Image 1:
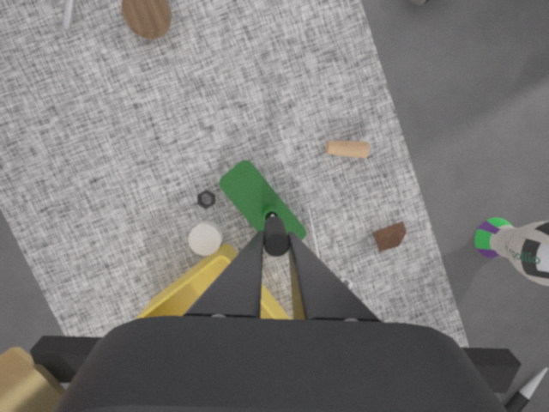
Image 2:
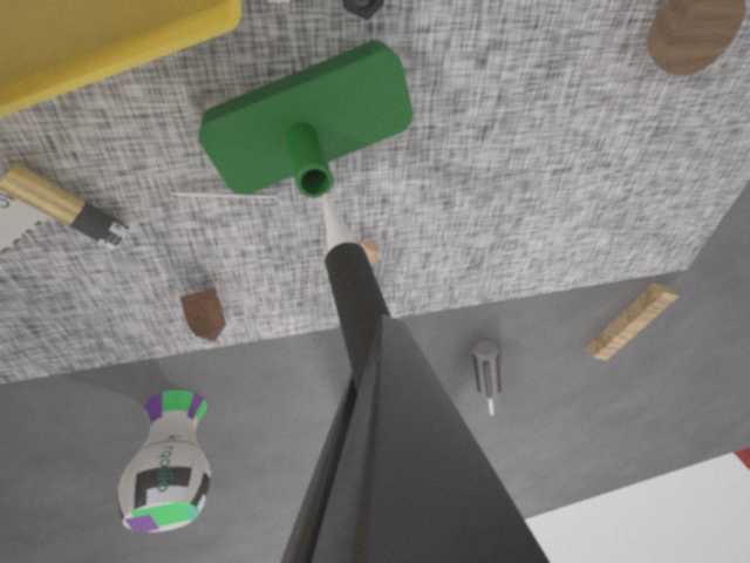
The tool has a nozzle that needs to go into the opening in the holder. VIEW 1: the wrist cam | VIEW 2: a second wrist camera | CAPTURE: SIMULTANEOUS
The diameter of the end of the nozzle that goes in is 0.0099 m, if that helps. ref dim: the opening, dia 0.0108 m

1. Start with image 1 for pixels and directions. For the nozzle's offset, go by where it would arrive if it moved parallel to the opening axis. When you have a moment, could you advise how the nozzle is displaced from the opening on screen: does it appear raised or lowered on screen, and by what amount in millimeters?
Raised, 2.9 mm
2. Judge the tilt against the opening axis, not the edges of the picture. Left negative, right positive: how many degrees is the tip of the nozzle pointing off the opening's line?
2°
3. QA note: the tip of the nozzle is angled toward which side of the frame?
Right
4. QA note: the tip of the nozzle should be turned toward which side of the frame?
Left
